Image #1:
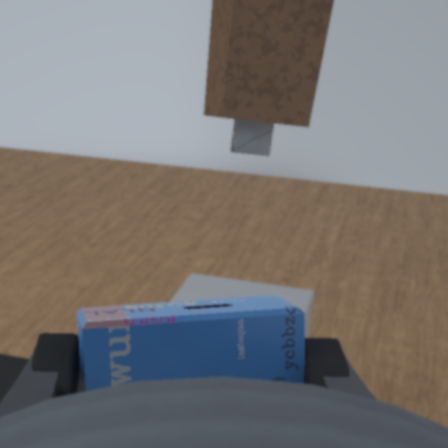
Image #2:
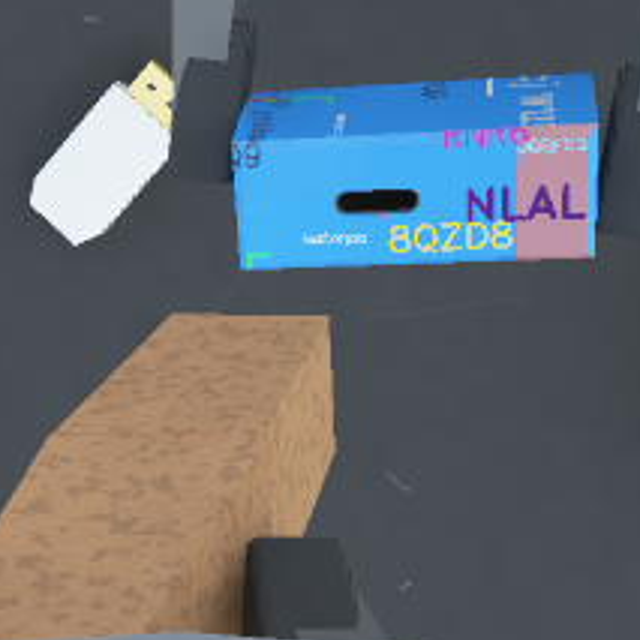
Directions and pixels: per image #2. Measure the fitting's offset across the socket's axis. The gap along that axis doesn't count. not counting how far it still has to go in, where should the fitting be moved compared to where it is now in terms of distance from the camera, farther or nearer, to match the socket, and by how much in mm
nearer, 7 mm
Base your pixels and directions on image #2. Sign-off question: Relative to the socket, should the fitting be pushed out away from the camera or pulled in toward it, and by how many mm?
In toward the camera, 7 mm
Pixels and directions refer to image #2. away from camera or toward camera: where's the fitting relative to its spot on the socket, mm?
away from camera, 7 mm
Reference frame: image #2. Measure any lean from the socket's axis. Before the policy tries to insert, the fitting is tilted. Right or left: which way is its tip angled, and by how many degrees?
Right, 8 degrees
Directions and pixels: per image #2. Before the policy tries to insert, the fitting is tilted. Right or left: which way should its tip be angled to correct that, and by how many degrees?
Left, 8 degrees
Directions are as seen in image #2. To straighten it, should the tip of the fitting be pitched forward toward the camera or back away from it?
The tip should be pitched forward toward the camera.
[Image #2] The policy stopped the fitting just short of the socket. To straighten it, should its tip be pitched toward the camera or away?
Its tip should be pitched toward the camera.
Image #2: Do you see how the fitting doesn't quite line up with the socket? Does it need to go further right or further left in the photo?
It needs to go further right.
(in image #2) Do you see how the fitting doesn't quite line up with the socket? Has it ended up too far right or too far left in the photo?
It's ended up too far left.
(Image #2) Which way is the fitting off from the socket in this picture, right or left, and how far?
Left, 7 mm
